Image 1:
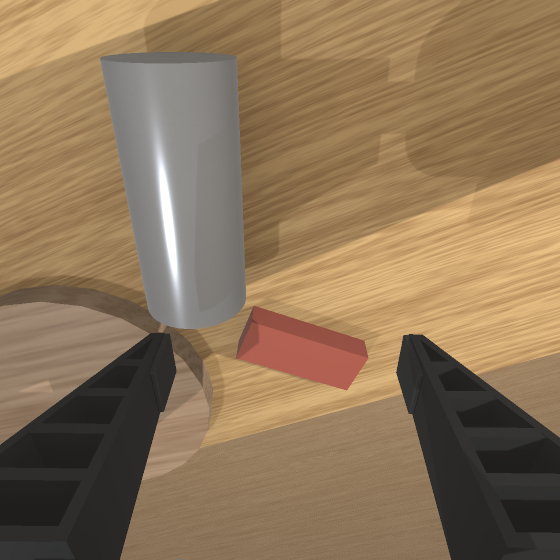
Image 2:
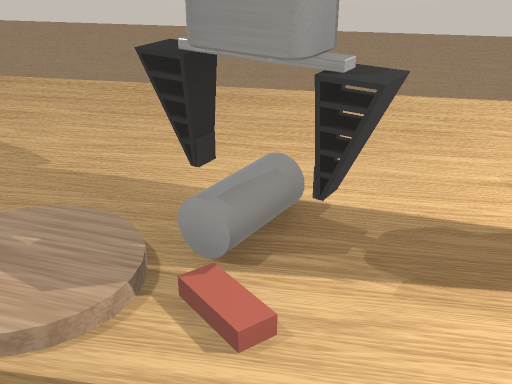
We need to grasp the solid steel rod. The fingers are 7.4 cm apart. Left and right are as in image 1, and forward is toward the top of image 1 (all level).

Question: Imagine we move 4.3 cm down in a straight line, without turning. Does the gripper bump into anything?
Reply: Yes.
